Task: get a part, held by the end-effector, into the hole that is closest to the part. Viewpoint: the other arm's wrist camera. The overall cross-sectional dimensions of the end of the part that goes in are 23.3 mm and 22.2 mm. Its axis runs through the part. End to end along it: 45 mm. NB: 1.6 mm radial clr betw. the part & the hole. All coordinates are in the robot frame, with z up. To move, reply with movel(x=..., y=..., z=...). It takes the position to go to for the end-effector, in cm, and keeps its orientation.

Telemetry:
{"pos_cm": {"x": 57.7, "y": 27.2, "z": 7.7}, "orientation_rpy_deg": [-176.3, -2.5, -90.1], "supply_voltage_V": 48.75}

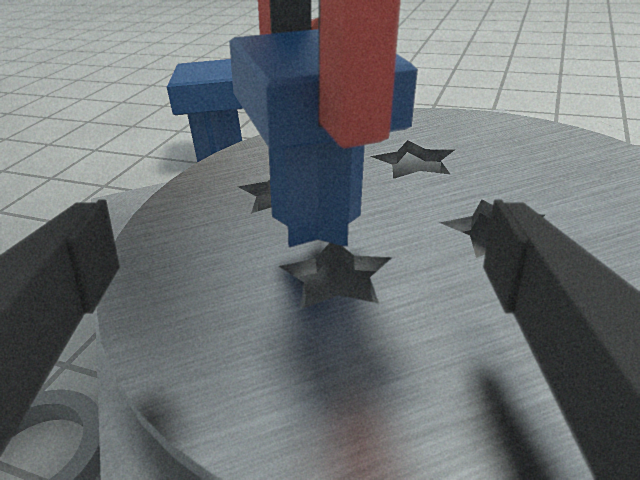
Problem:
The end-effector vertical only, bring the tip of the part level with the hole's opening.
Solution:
movel(x=57.7, y=27.2, z=7.1)
